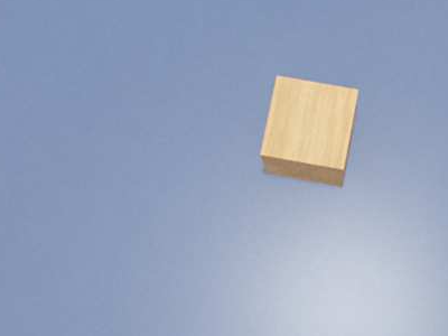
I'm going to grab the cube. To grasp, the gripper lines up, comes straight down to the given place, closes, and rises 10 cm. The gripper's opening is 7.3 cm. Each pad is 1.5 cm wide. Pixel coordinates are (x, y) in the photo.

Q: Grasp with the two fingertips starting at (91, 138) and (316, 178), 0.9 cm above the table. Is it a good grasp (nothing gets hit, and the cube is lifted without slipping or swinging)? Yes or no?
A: No
